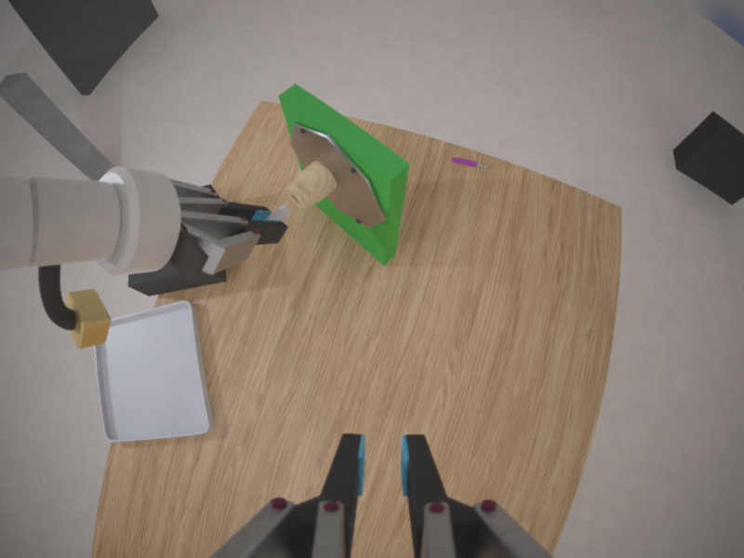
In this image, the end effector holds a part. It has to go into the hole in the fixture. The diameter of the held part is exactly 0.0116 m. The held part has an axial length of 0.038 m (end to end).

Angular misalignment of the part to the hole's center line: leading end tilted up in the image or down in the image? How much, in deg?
Down, 3.0°
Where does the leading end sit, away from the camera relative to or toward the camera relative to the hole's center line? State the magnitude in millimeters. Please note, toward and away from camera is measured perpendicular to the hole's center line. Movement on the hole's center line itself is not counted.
Can't tell exactly from this view: somewhere between 8.0 mm toward and 11.0 mm away. I'd look again from closer, or from another side.
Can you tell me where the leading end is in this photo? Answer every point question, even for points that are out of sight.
[287, 209]
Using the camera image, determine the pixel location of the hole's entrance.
[295, 199]
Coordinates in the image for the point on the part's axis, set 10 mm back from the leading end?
[278, 216]
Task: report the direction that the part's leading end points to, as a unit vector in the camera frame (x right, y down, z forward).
[0.71, -0.66, 0.25]
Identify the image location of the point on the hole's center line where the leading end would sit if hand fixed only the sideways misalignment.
[286, 208]
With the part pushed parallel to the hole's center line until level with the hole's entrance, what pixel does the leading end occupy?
[296, 201]
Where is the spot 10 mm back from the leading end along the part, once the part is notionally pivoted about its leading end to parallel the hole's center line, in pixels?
[278, 216]
